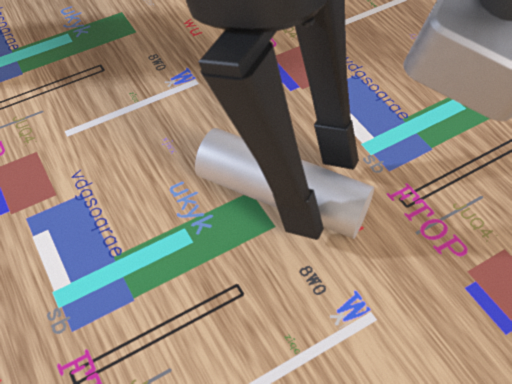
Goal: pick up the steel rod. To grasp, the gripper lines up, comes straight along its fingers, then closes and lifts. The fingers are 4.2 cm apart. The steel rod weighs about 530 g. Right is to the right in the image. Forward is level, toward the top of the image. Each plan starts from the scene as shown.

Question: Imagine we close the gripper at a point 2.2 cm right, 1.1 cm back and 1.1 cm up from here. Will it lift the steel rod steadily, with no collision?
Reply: No.

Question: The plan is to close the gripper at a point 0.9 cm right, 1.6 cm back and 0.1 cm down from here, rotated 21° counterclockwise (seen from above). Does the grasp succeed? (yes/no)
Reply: no

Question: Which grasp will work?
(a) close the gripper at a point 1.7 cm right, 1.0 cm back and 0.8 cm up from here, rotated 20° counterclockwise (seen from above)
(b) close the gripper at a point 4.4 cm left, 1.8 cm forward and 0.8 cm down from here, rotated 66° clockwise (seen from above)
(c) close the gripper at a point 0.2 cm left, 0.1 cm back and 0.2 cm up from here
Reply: (c)
